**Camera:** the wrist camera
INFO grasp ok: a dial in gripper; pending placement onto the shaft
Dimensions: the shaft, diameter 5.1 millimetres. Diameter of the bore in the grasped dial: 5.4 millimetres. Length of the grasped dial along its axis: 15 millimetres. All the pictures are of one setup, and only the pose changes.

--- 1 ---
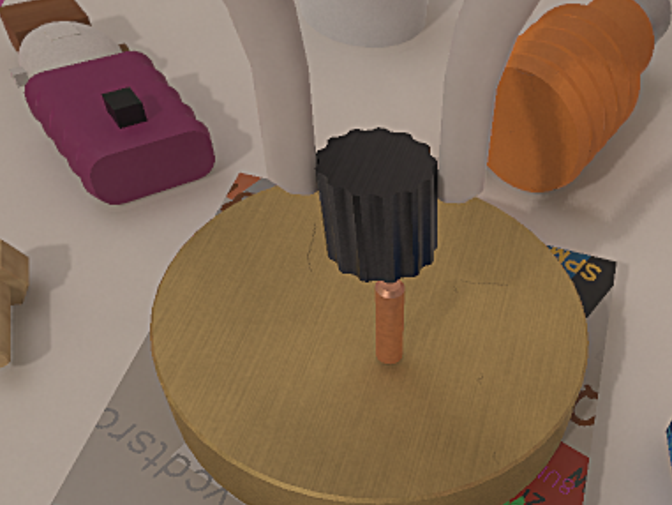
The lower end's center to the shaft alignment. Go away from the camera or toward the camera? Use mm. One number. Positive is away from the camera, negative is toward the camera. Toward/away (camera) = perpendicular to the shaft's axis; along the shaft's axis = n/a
+5
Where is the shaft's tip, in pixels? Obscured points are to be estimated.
(390, 284)
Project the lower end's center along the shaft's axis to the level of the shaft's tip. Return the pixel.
(382, 304)
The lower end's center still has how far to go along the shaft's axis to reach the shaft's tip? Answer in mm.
13 mm

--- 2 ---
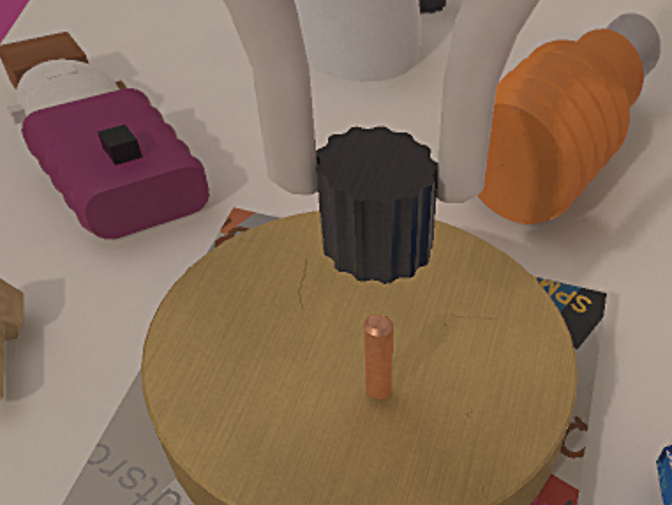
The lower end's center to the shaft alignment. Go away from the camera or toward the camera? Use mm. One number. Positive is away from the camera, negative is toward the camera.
0
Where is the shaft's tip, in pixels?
(378, 322)
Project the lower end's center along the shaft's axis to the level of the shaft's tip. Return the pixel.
(378, 322)
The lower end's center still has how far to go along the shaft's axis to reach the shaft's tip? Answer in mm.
17 mm

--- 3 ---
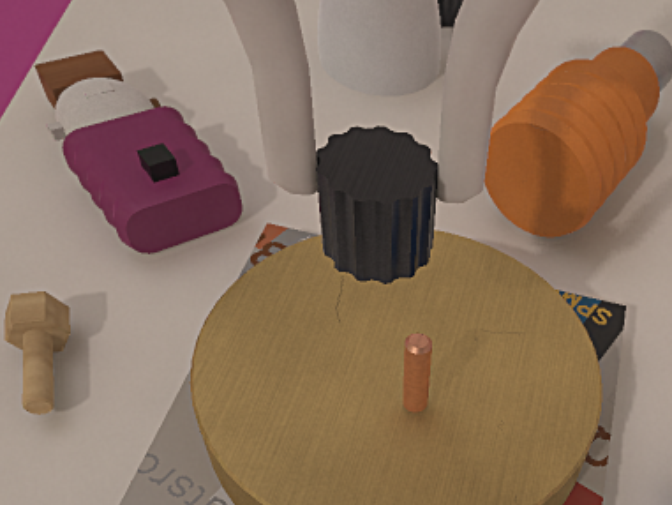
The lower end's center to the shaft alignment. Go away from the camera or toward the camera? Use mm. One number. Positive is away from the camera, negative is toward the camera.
+2
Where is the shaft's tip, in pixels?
(418, 340)
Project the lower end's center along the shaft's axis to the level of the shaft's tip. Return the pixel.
(378, 346)
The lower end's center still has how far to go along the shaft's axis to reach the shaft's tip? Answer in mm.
24 mm

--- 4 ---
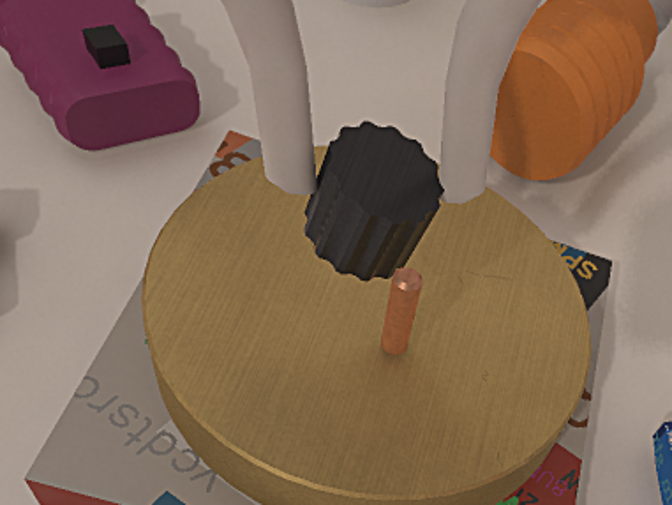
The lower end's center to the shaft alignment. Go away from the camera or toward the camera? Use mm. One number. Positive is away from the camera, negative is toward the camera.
+1
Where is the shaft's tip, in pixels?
(408, 275)
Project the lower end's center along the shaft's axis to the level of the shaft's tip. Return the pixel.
(354, 269)
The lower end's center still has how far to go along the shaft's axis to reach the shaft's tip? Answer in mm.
8 mm

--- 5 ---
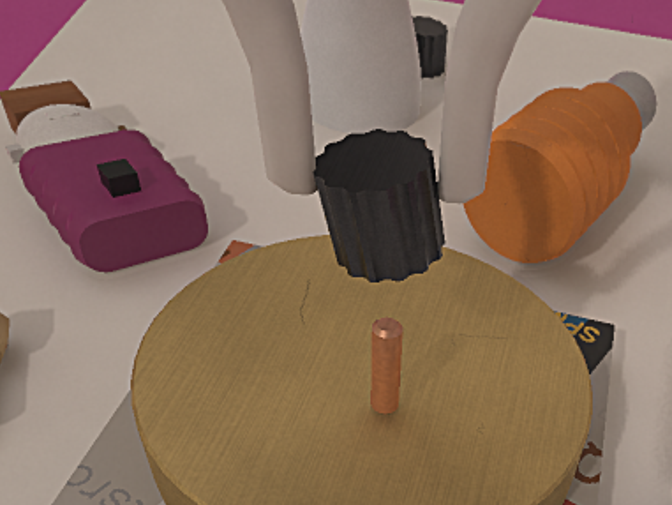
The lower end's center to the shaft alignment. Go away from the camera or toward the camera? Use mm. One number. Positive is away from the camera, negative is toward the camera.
-3
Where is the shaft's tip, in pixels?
(387, 324)
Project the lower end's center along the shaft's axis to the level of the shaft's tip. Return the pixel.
(388, 312)
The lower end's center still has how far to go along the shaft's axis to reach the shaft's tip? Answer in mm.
13 mm

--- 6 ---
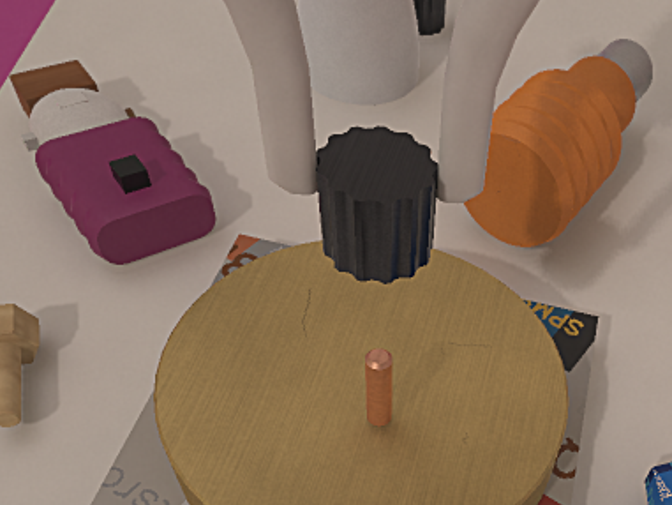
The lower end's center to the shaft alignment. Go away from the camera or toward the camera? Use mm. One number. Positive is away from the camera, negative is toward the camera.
0
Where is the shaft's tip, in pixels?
(378, 356)
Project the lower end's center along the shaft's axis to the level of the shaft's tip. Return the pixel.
(378, 356)
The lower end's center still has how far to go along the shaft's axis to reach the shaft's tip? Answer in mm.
27 mm

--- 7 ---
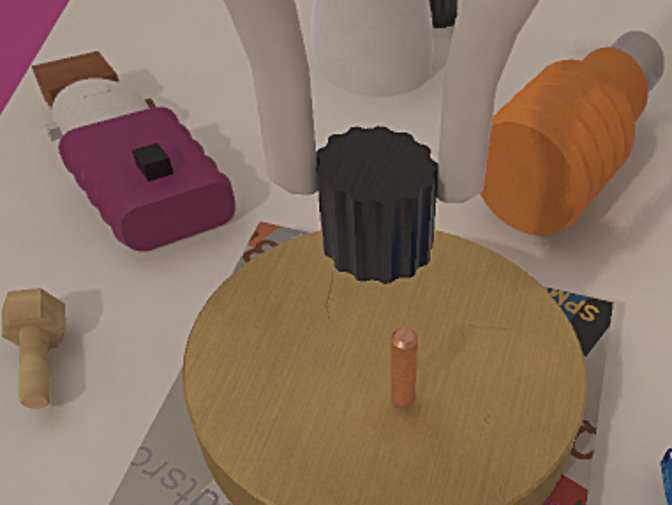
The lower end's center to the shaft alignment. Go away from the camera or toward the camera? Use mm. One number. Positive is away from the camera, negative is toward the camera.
+5
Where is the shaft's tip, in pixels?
(404, 335)
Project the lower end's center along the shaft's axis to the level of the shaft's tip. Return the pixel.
(379, 354)
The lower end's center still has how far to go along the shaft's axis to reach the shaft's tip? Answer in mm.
26 mm

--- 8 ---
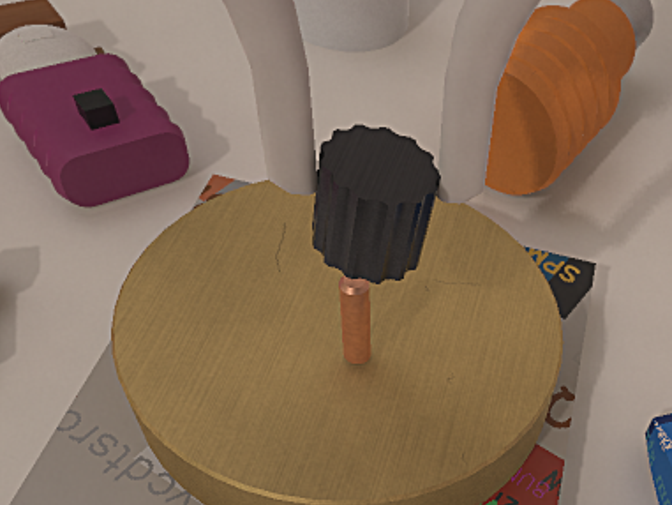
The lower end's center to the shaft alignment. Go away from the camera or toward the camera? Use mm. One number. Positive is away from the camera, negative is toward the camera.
+3
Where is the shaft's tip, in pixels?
(354, 280)
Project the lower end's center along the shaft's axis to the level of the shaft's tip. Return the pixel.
(368, 294)
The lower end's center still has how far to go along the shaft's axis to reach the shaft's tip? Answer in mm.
11 mm
